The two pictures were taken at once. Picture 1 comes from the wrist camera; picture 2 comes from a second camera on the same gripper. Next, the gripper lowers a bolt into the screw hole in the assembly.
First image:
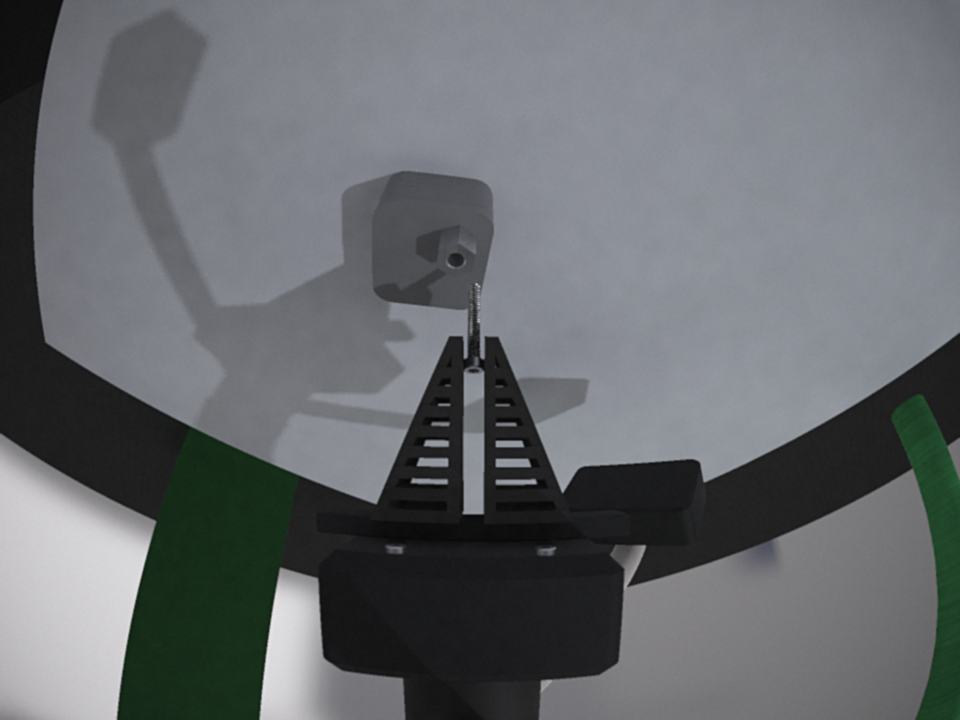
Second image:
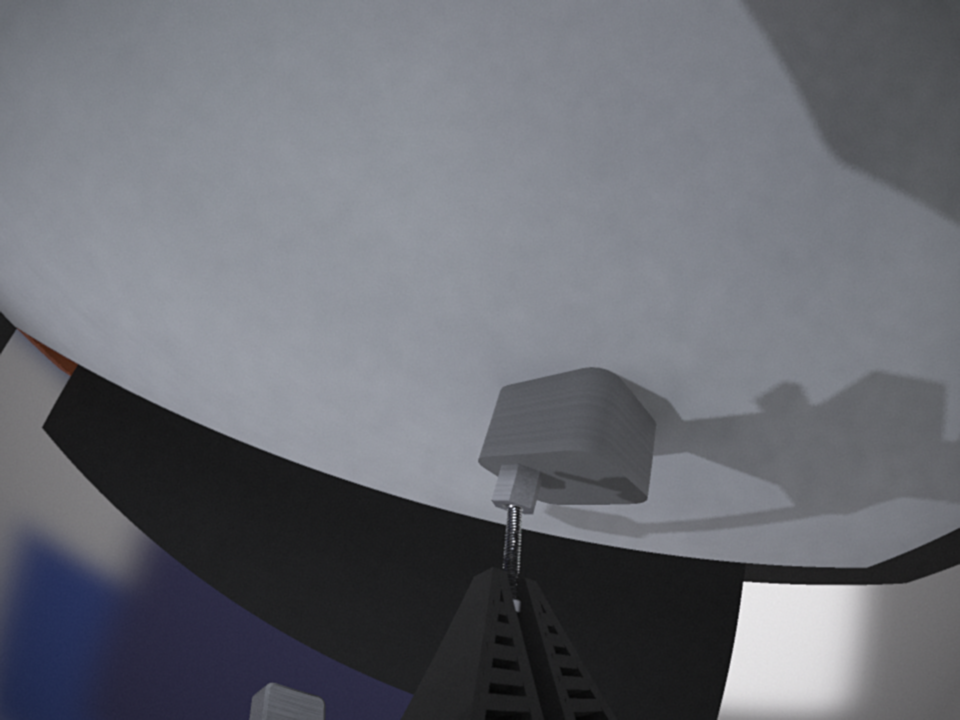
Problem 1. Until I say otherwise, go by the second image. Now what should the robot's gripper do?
Swing the bolt's rear end 10.5° left and 14.4° to the far side, pivoting on its tip. Move the bolt 1 mm left and 10 mm to the far side. Then slide it straight in.
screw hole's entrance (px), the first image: (455, 260)
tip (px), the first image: (474, 286)
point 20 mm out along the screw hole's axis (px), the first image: (452, 303)
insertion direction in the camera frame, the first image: [0.01, -0.75, 0.66]
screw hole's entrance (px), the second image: (512, 507)
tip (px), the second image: (515, 507)
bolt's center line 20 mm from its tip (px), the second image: (510, 580)
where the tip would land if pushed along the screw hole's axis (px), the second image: (517, 499)
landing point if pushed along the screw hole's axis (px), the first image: (474, 281)
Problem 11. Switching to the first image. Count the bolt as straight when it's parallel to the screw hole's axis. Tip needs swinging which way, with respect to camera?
Away from the camera.
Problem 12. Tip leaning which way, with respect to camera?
Toward the camera.
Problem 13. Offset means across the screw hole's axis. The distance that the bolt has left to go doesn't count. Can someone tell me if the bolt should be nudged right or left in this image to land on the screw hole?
It should be nudged left.
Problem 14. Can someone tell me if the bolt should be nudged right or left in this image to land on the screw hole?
It should be nudged left.
